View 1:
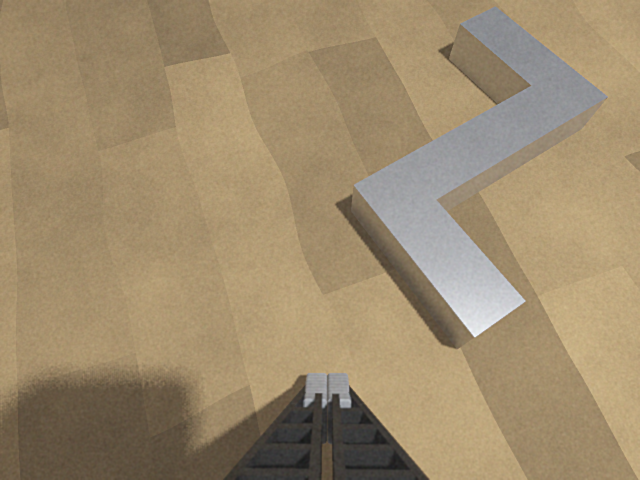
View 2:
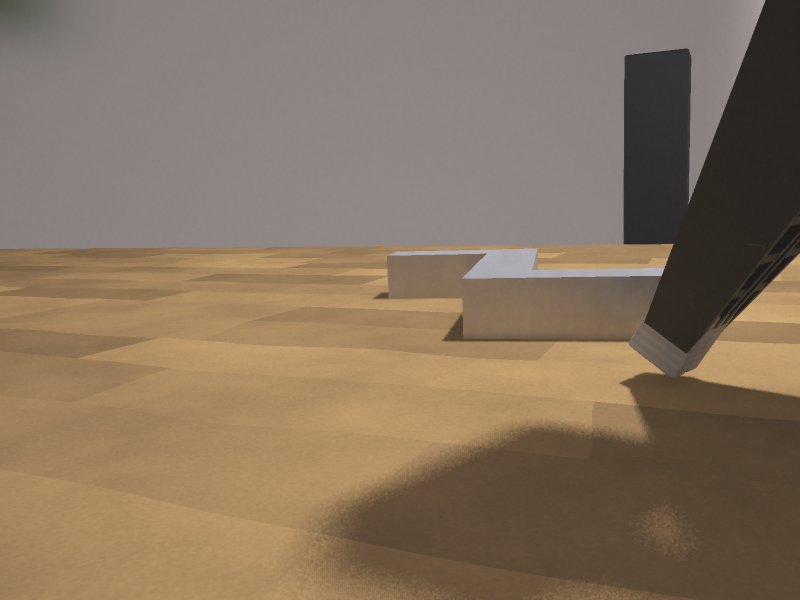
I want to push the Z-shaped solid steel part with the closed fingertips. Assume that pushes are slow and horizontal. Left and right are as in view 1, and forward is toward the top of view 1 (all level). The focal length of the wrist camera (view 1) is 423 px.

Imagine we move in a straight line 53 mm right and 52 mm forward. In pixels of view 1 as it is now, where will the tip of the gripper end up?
(466, 247)

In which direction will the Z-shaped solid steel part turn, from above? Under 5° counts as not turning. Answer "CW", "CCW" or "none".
CCW

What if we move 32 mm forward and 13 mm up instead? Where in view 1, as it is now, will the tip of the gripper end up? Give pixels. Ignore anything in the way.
(326, 287)
